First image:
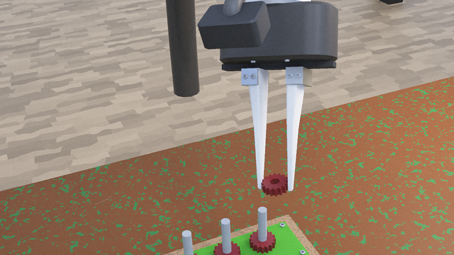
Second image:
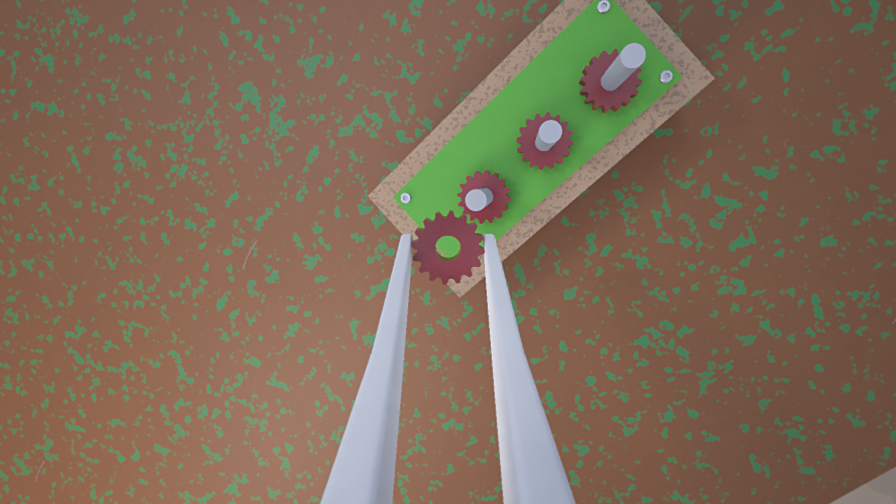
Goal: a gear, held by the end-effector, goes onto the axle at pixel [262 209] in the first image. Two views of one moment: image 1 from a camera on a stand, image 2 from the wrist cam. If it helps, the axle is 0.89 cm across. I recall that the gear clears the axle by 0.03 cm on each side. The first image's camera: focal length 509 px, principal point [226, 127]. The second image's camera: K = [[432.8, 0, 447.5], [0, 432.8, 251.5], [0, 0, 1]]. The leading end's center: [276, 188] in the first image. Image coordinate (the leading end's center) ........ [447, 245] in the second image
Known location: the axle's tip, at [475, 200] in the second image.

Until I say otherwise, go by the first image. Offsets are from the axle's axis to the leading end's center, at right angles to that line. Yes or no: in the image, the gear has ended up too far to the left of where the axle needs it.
No

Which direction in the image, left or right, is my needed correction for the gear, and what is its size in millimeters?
Left, 13.4 mm

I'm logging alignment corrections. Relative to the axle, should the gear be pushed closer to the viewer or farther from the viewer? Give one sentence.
It should be pushed closer to the viewer.
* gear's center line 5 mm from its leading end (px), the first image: [275, 184]
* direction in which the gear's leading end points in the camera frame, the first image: [0.19, 0.86, 0.48]
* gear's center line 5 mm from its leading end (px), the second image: [447, 247]
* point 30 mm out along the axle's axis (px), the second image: [467, 203]
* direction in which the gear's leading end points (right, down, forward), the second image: [0.00, -0.16, 0.99]
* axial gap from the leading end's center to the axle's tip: 16.9 mm
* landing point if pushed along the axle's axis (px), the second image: [454, 239]
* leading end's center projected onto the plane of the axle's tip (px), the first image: [275, 200]
